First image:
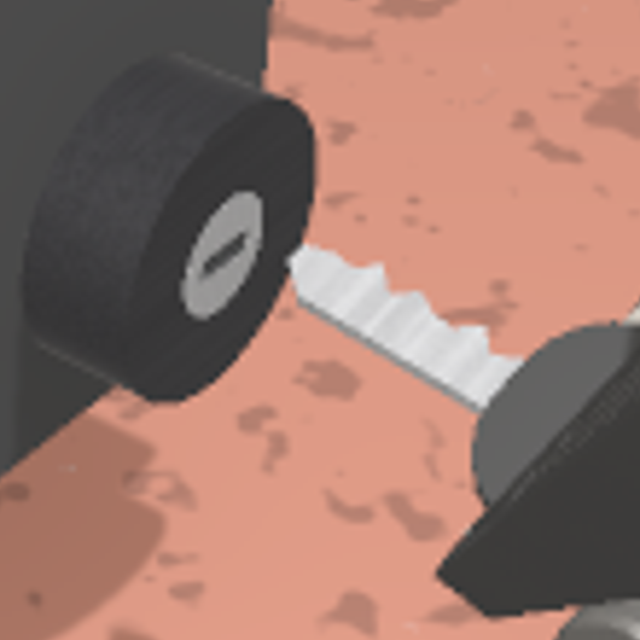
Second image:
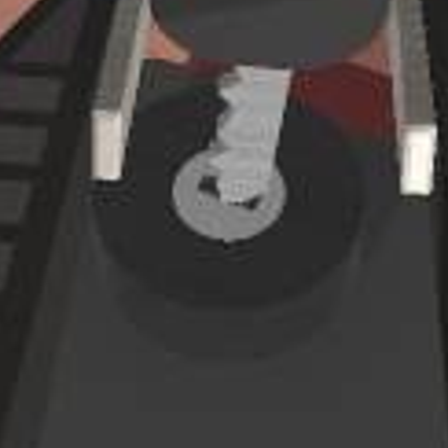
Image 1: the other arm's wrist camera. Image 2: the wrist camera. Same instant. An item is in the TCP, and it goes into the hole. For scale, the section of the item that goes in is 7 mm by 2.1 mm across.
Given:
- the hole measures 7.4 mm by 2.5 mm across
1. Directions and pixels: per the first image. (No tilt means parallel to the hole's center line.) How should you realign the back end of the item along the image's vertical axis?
Tilt it up
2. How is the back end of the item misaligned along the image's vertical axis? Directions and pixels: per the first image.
Tilted down
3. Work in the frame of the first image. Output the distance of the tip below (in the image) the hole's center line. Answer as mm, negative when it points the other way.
-3
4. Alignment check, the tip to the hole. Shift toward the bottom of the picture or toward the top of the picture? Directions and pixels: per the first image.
Down
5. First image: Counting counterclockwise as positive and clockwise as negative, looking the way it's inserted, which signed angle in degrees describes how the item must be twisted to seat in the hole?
-22.0°
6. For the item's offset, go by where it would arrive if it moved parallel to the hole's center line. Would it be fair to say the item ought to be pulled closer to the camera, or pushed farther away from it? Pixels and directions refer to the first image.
pushed
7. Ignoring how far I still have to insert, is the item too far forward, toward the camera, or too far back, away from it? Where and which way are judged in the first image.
It's too far forward.
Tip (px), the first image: (296,258)
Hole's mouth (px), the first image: (223,255)
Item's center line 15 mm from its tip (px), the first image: (424,335)
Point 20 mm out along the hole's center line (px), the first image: (397,333)
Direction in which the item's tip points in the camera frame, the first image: [-0.69, -0.56, 0.46]
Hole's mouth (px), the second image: (229,192)
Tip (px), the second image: (232,194)
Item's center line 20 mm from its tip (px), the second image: (252,83)
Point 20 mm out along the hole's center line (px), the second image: (229,93)
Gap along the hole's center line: 10 mm
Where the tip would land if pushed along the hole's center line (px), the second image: (232,241)
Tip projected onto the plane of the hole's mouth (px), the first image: (208,219)
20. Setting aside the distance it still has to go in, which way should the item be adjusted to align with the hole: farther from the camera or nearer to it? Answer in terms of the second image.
Farther
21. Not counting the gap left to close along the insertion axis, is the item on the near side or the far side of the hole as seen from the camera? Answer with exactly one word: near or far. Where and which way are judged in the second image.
near
